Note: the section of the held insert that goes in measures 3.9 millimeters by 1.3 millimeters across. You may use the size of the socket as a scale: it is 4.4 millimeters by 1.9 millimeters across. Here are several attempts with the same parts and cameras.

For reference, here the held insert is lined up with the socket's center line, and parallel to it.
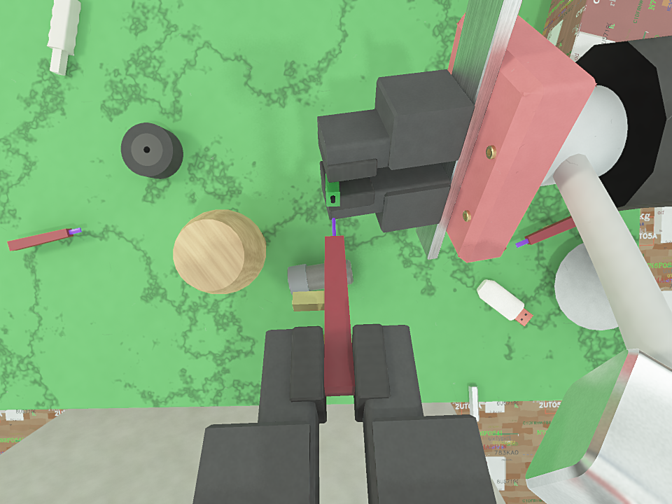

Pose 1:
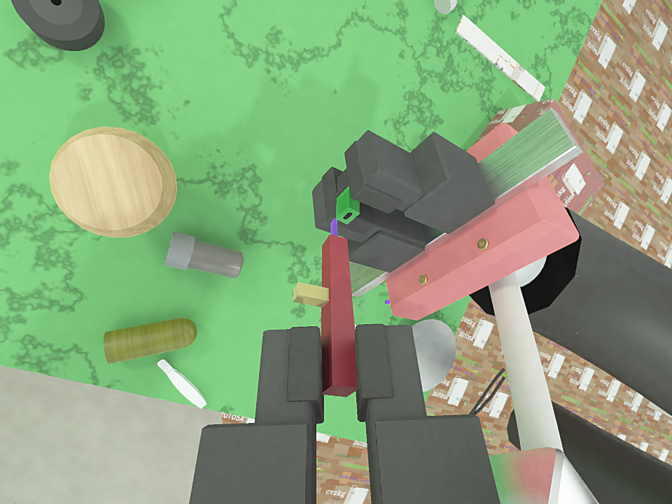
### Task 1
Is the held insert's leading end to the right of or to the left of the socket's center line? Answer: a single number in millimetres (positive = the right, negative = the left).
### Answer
-5.2

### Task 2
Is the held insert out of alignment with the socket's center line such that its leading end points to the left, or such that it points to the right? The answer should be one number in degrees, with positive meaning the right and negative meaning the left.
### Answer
-3.2

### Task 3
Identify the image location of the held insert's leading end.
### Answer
(333, 221)

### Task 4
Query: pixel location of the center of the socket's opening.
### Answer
(347, 216)

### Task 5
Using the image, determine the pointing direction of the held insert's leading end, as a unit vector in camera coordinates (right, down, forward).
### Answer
[-0.03, -0.79, 0.61]

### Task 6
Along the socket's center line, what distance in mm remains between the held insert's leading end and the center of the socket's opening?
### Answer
1.0 mm

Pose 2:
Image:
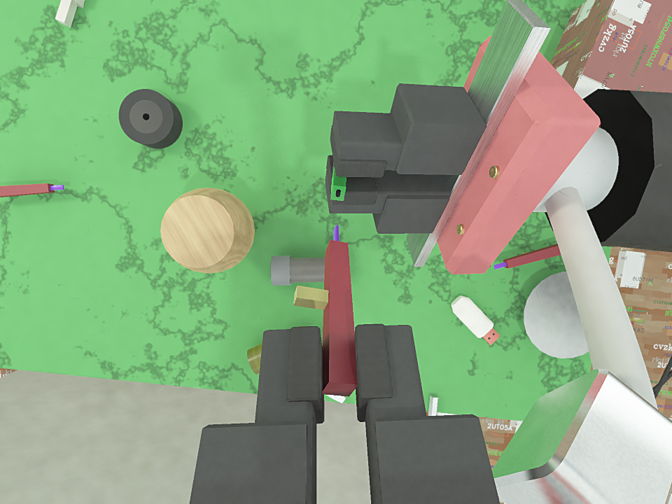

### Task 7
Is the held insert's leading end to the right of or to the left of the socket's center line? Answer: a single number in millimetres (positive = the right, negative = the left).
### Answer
0.0

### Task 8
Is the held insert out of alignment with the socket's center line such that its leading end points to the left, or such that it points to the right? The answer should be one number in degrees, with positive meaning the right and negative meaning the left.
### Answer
-3.2

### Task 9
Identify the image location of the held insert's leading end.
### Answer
(336, 228)

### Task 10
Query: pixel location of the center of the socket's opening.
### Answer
(338, 193)

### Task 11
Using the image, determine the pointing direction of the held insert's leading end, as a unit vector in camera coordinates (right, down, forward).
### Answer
[-0.02, -0.74, 0.67]

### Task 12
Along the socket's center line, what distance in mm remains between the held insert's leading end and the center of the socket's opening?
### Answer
15.9 mm

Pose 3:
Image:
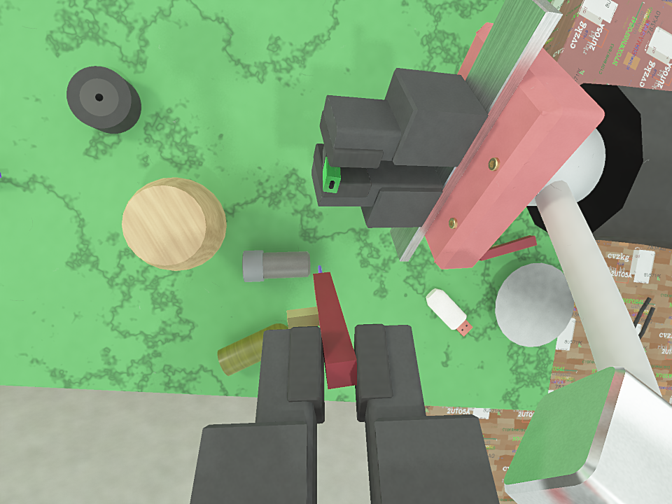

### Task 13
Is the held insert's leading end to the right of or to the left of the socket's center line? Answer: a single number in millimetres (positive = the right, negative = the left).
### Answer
-5.1

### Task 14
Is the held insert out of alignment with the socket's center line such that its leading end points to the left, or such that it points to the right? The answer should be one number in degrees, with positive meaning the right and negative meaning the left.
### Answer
-5.9

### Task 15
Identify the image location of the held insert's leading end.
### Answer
(319, 269)

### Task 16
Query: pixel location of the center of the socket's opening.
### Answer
(331, 184)

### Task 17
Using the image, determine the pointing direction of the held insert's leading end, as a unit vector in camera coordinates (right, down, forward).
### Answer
[-0.14, -0.40, 0.91]

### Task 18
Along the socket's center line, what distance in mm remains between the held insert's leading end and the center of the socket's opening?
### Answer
16.6 mm

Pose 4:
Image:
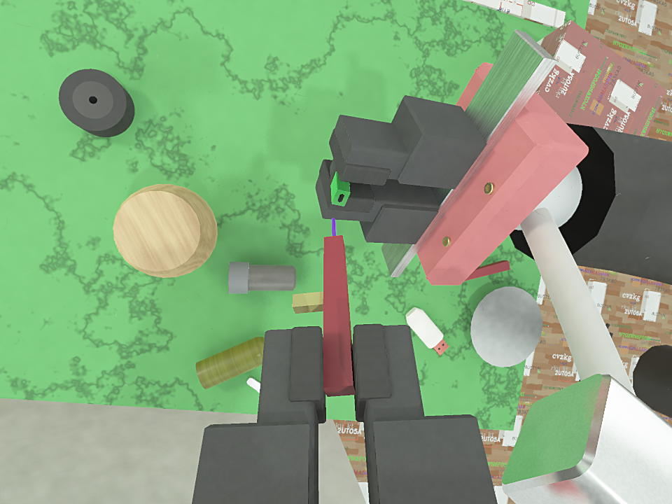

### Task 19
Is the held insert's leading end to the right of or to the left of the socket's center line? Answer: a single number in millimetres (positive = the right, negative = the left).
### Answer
-3.3

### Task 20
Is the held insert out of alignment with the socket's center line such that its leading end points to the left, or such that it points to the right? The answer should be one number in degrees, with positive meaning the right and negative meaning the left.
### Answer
+0.8

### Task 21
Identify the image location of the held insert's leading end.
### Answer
(333, 221)

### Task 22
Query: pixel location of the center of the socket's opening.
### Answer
(340, 198)

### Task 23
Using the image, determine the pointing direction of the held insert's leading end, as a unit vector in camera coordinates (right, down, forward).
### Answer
[-0.03, -0.79, 0.61]

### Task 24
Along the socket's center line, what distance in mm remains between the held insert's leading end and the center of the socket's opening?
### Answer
11.7 mm
